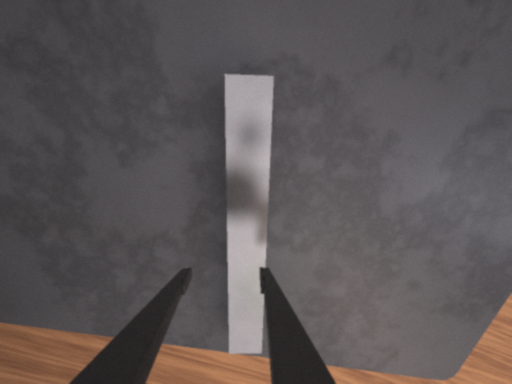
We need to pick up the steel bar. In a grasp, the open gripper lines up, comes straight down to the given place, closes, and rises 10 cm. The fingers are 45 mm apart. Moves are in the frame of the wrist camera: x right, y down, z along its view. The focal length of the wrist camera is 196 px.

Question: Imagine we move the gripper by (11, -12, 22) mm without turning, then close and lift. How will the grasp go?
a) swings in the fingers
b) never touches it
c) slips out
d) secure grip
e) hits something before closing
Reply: d

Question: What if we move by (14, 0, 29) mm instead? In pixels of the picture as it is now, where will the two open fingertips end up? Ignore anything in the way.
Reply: (221, 257) and (276, 257)

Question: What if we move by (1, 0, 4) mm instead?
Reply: (195, 269) and (260, 268)

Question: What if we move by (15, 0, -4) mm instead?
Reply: (213, 274) and (282, 273)
